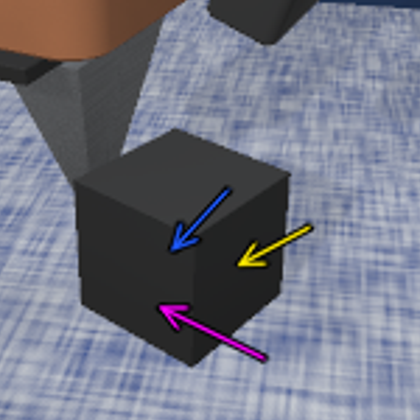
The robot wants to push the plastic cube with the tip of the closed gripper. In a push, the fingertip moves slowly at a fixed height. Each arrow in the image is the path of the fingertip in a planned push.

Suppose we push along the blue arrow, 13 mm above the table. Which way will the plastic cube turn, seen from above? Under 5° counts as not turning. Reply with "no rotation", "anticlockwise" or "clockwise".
anticlockwise
